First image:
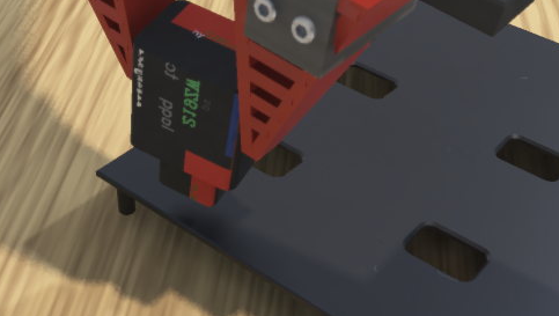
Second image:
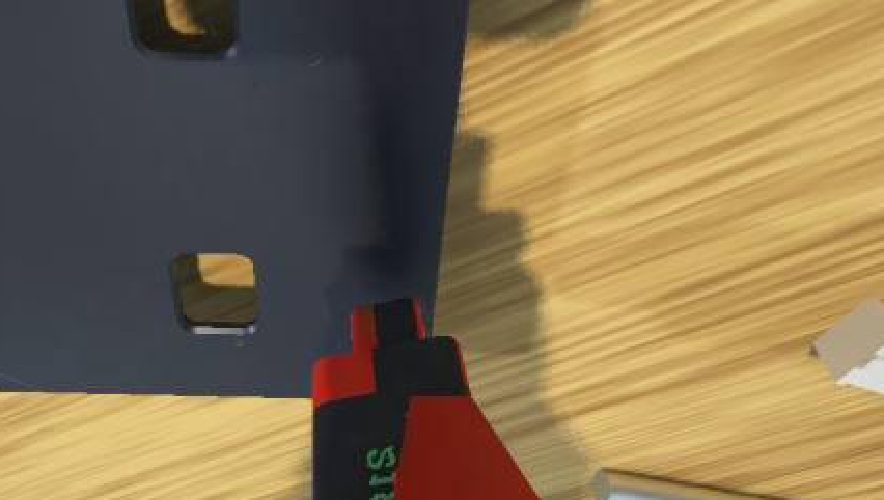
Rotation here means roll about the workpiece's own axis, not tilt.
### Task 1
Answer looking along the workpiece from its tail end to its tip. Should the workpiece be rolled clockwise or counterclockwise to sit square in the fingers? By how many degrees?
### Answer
12° clockwise

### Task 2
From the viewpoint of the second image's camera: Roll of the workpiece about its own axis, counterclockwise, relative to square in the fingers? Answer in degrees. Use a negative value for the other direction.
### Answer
12

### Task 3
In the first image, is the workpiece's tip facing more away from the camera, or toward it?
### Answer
away

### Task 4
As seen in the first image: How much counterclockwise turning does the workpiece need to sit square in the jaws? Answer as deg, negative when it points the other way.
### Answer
-12

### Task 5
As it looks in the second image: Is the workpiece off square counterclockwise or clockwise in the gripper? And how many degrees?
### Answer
12° counterclockwise
